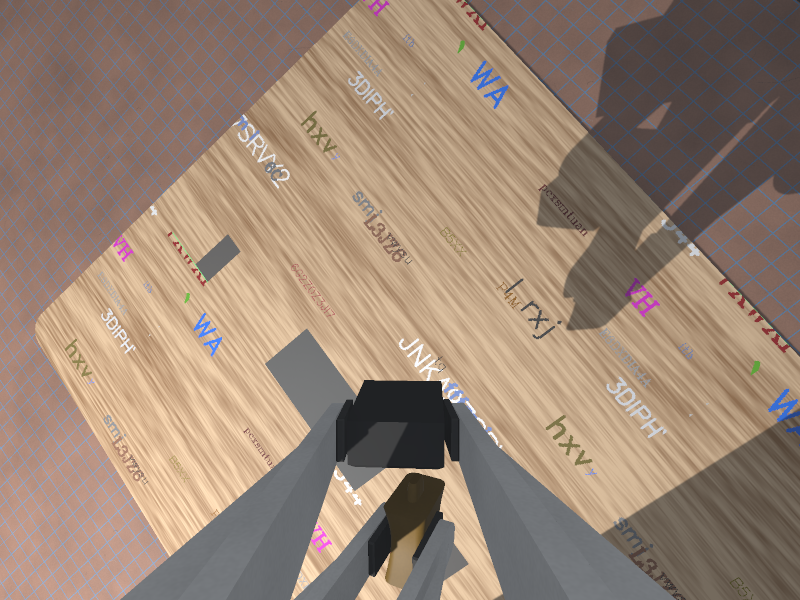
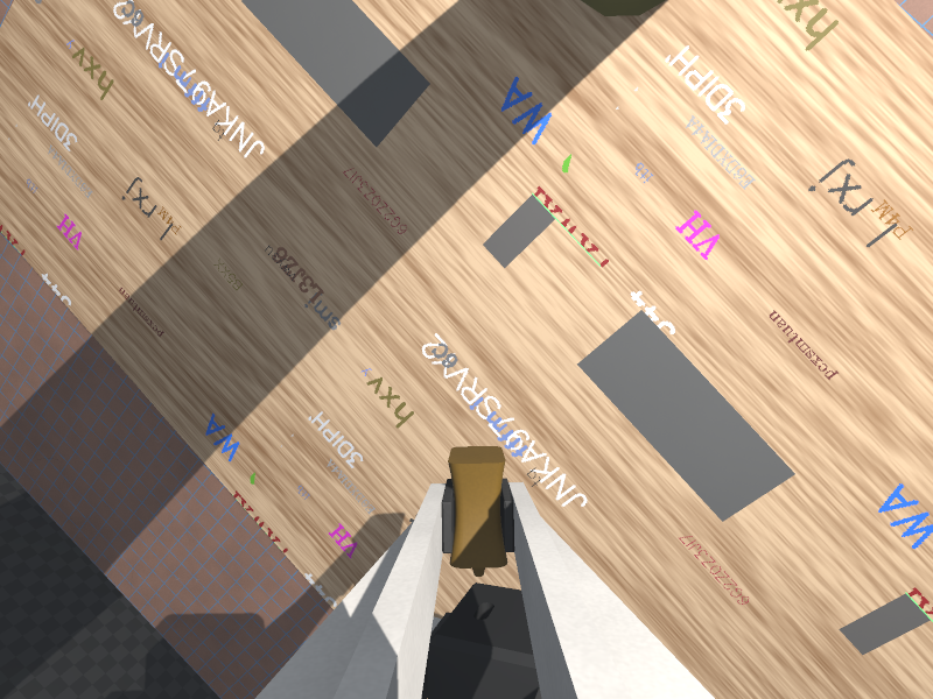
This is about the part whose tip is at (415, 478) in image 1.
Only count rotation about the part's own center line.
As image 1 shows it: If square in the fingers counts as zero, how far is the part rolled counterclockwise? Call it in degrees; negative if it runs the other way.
0
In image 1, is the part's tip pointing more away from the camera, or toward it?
Toward
